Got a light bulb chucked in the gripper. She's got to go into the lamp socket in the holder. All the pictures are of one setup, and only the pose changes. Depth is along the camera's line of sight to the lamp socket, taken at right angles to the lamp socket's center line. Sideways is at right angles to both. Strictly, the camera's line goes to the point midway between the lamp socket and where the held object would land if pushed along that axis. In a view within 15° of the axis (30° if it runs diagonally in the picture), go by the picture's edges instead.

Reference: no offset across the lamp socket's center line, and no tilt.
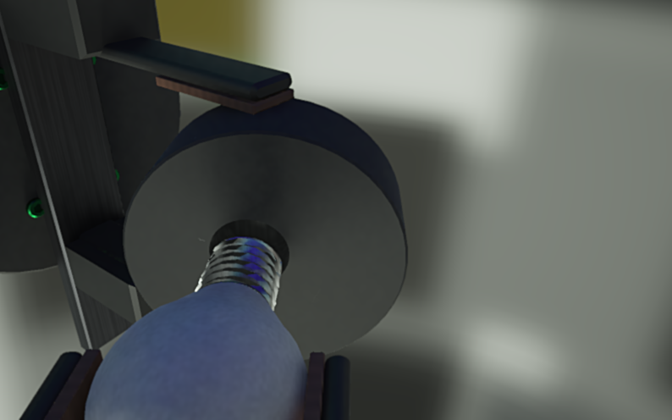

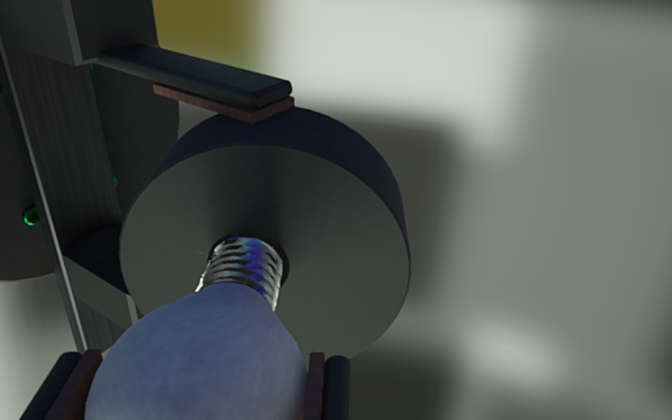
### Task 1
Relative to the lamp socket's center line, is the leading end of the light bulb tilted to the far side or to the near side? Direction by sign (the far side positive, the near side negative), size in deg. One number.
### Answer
-0.1
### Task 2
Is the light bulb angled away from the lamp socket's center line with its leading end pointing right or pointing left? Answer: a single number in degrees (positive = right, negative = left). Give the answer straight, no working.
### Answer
0.3
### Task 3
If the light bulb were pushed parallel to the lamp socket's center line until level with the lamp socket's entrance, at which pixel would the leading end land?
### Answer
(247, 263)
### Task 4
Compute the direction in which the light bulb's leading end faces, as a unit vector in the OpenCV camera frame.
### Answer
[-0.01, -0.45, 0.89]

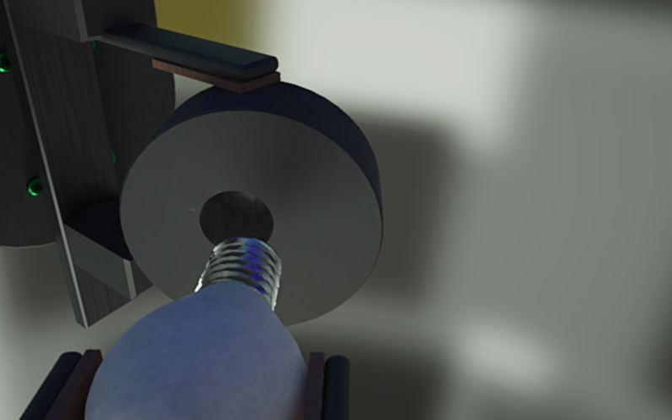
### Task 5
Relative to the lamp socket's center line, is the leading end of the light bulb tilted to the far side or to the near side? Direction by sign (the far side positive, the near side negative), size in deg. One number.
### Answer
0.0
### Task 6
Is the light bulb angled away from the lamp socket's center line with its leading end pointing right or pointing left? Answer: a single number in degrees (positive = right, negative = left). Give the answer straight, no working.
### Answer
0.0
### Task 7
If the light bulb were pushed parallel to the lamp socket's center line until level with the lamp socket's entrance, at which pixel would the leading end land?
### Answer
(257, 225)
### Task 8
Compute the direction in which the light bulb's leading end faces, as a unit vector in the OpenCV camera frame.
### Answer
[-0.01, -0.45, 0.89]

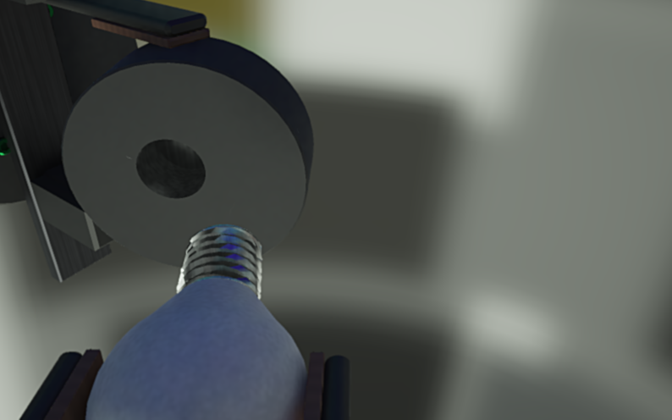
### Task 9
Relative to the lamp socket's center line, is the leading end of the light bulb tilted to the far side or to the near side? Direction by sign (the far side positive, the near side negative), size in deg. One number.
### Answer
-0.6
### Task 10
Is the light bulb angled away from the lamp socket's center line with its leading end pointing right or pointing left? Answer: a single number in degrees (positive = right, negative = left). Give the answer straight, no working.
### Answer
-7.9
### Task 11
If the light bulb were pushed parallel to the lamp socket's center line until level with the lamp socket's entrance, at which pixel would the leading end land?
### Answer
(250, 176)
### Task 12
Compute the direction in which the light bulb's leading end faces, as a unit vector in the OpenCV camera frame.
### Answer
[-0.13, -0.55, 0.82]

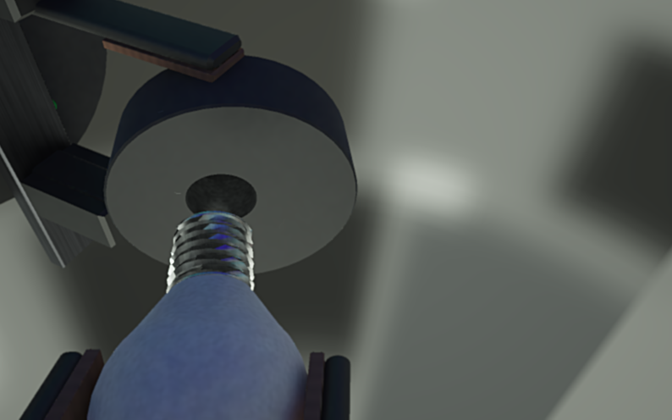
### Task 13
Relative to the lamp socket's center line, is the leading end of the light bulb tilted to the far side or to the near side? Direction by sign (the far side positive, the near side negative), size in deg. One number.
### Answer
0.0
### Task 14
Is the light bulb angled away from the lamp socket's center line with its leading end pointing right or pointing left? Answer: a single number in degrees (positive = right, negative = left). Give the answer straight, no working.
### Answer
0.5
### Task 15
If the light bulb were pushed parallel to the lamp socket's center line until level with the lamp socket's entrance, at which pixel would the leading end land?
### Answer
(216, 157)
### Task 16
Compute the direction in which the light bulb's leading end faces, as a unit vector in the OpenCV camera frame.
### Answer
[-0.17, -0.68, 0.72]

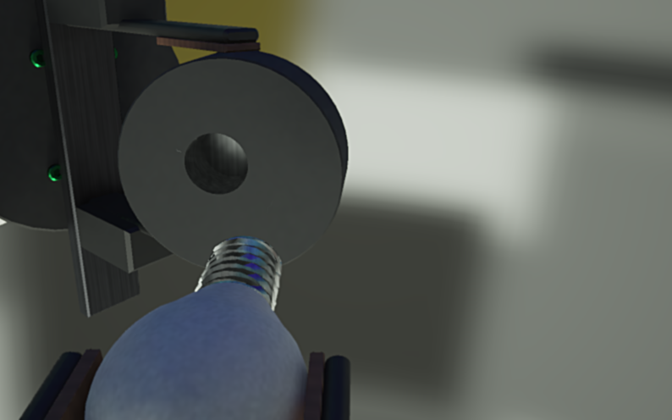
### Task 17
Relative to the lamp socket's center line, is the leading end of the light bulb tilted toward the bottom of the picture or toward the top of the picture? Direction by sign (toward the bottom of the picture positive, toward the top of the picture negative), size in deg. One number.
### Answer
-9.5
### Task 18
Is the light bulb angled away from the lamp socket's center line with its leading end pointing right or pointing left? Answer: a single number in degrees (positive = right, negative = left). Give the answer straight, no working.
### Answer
-2.8
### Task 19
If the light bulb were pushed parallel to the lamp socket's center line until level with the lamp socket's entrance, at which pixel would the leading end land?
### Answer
(278, 202)
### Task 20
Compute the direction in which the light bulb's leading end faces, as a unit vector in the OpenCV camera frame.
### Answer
[-0.01, -0.45, 0.89]

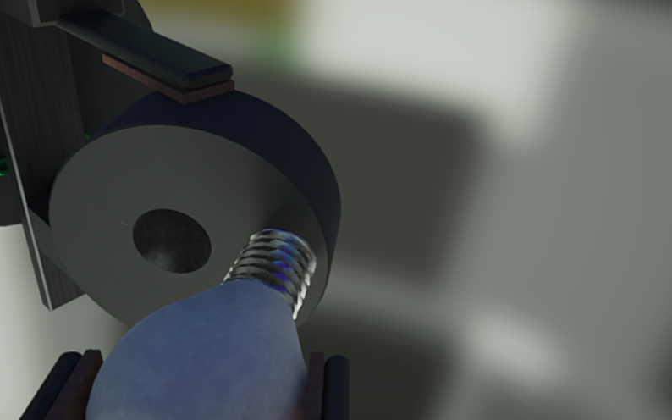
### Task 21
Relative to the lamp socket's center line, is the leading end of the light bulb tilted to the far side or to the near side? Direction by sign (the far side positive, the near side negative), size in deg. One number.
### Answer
-7.0
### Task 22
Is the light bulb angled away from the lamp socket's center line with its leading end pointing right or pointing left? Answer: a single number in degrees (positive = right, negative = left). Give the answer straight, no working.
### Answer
5.7
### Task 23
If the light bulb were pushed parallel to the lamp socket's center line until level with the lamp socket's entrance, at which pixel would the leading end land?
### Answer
(285, 244)
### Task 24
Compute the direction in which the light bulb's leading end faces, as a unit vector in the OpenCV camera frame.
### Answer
[0.22, -0.53, 0.82]

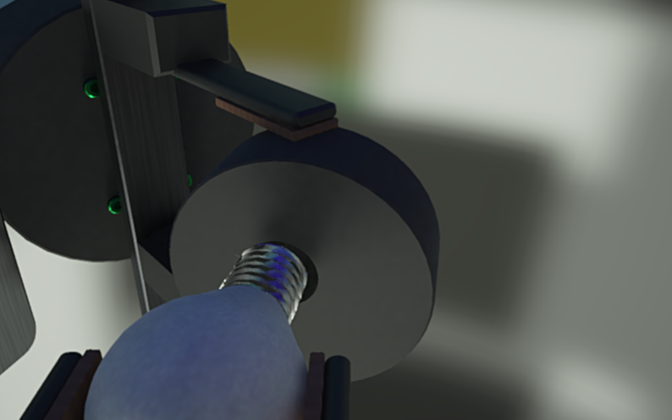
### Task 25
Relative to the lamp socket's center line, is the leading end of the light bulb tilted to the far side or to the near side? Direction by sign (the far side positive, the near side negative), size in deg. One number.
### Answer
2.4
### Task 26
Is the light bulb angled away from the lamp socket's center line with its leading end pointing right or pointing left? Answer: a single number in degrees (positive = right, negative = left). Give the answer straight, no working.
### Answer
-0.5
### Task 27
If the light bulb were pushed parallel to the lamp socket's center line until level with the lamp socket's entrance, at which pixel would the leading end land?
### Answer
(281, 256)
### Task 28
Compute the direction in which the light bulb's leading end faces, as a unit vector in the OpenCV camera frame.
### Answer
[0.15, -0.40, 0.91]
